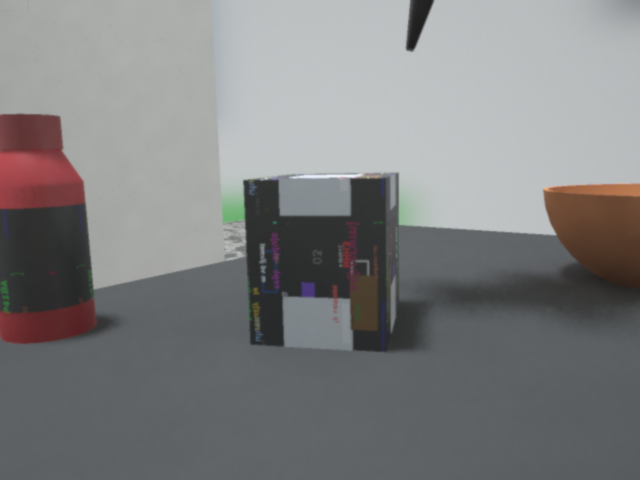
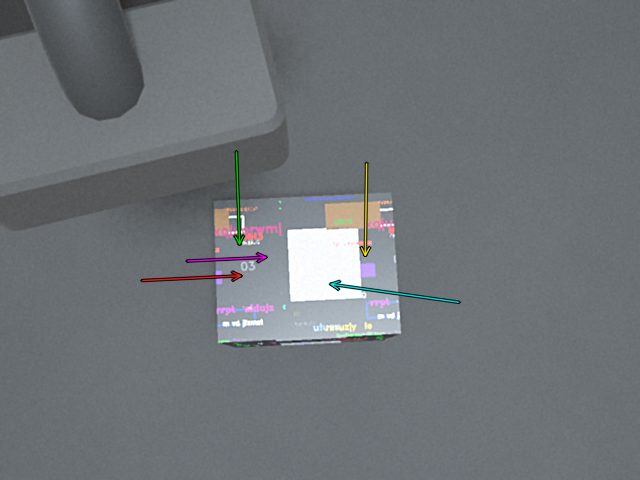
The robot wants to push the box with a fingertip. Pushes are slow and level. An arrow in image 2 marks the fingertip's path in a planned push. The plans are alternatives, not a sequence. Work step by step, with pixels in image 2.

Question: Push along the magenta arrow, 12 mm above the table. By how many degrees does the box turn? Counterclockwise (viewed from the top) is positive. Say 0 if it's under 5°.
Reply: Center of mass: [306, 276]
Path: [187, 261] to [265, 257]
Looking along the push, its line passes 14 mm left of the center of mass.
Pushing on the left turns it clockwise.
Answer: -22

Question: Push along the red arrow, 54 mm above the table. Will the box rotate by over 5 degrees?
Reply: Center of mass: [306, 276]
Path: [142, 280] to [240, 275]
The line of the push goes through the center of mass.
That leaves almost no lever to turn it.
Answer: No
